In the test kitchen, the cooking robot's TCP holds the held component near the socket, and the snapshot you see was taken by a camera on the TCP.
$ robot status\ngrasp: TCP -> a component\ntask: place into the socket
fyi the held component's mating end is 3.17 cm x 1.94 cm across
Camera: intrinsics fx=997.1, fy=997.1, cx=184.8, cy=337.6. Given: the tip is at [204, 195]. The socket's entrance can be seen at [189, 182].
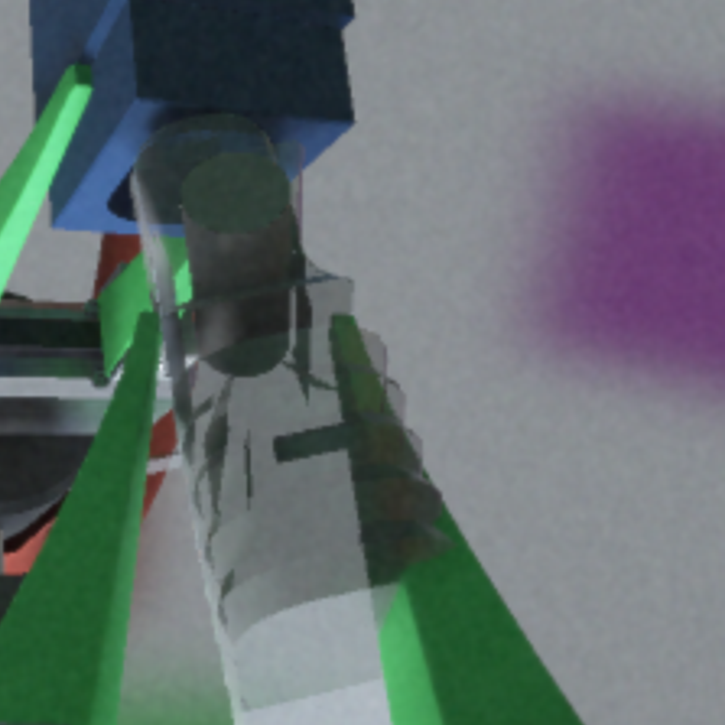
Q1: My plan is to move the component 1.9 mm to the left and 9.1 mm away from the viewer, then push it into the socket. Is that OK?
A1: No. Tilt the component's tail end 7° to the left and 20° away from the viewer, pivoting on its tip. Twist it 23° clockwise, as seen from its tail end. Then make that move, and guide it straight in.
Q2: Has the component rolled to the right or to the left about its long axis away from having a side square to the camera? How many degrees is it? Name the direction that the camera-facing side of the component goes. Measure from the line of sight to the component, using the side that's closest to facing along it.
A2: right, 7°
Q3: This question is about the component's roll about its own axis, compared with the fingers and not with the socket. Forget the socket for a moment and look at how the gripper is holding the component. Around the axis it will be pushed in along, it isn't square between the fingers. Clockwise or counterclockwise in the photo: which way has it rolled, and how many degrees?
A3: counterclockwise, 4 degrees
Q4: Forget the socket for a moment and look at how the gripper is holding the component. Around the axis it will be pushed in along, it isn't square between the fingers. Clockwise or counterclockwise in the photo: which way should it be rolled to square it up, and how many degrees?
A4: clockwise, 4 degrees
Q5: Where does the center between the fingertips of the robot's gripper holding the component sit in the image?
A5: [245, 324]
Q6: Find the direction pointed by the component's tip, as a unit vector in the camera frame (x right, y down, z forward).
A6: [-0.19, -0.80, 0.58]
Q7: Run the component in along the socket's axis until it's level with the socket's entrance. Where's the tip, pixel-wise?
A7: [200, 155]
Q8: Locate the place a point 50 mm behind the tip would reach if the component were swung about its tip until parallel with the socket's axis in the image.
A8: [238, 550]
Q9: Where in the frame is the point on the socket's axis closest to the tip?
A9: [193, 220]
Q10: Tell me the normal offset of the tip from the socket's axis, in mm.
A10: 9.3 mm
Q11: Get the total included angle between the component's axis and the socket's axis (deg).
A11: 21°
